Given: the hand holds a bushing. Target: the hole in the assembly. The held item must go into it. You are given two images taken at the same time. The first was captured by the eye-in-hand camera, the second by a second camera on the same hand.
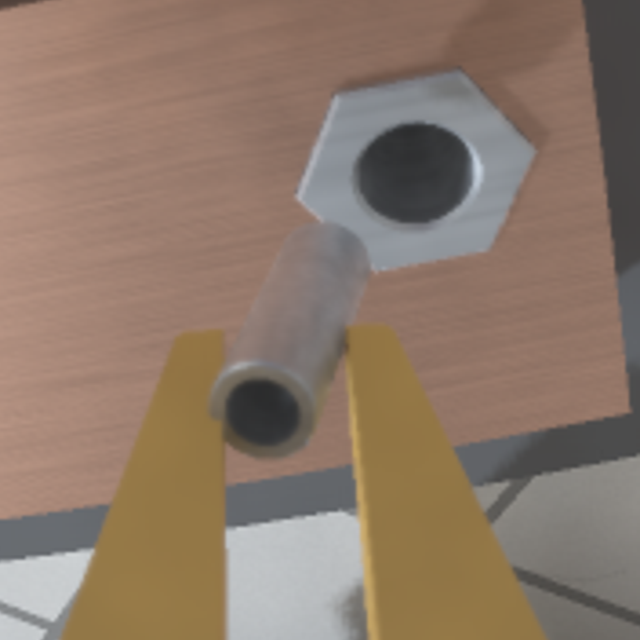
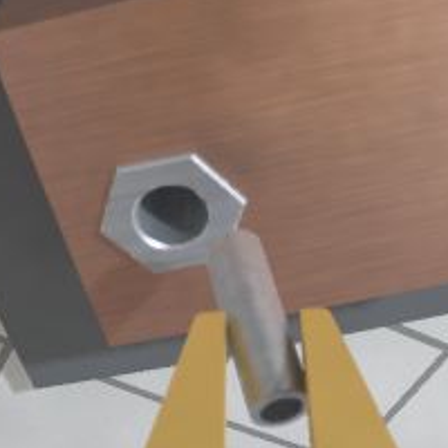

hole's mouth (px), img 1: x=416, y=177
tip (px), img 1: x=324, y=264
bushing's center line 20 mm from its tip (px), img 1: x=272, y=390
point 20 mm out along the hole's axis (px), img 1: x=441, y=332
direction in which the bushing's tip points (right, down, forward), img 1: [0.17, -0.33, 0.93]
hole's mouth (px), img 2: x=171, y=218
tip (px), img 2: x=232, y=249
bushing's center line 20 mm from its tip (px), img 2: x=274, y=387
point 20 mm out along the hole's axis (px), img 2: x=166, y=322
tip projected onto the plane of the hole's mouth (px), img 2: x=231, y=205
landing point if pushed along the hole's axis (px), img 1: x=320, y=197

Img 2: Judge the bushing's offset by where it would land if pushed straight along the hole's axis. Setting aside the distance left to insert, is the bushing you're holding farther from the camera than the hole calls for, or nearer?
Nearer

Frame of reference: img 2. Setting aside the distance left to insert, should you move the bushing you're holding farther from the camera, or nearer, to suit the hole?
Farther

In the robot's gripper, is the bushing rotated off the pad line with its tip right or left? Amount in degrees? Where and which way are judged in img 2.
left, 12 degrees

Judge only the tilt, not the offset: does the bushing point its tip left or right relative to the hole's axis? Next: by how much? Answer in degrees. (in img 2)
left, 12 degrees

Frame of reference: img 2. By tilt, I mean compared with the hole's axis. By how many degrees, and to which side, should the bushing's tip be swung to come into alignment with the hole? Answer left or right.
12 degrees, right

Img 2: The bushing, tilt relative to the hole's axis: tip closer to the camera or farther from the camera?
closer

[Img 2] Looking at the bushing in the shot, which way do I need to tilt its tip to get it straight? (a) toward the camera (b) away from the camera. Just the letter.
b
